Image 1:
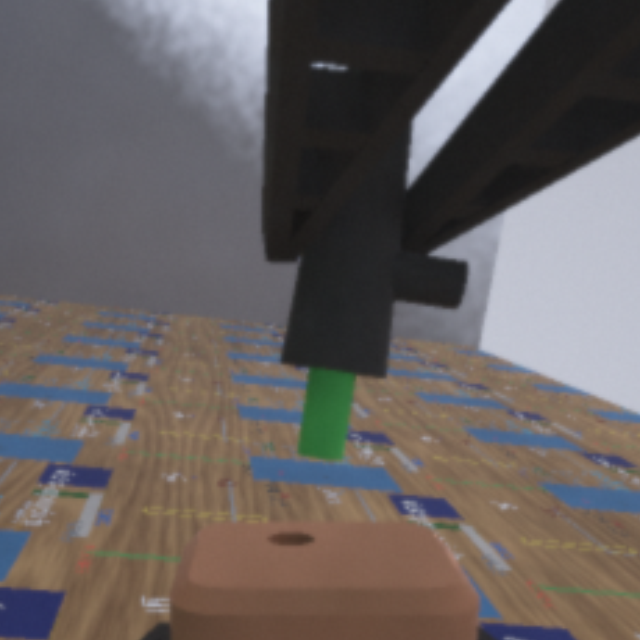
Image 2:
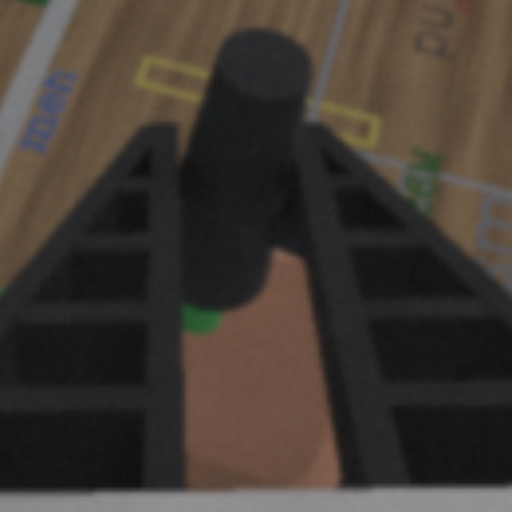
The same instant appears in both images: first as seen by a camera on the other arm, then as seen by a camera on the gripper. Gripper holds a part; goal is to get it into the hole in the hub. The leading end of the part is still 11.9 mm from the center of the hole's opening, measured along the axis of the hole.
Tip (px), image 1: (319, 457)
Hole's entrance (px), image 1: (290, 538)
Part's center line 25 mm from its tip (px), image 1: (356, 213)
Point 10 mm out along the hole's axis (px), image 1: (291, 458)
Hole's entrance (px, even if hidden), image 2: (200, 296)
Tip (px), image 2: (196, 314)
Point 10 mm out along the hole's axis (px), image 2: (198, 249)
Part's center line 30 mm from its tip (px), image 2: (249, 121)
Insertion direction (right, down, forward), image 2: [0.02, 0.61, 0.79]
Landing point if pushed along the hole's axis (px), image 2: (198, 368)
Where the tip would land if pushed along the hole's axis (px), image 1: (317, 559)
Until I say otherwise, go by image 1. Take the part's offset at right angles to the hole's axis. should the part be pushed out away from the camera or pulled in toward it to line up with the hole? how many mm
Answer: pushed out away from the camera, 8.6 mm
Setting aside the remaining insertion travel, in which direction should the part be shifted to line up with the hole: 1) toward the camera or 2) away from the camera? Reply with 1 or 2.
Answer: 2
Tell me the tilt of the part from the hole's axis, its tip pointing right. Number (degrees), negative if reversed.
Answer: -8
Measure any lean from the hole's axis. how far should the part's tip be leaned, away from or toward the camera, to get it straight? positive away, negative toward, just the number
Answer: +7°
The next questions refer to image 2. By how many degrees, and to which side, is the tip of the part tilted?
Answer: 10° to the left
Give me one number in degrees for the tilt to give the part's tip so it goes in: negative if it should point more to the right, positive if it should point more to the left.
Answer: -10°
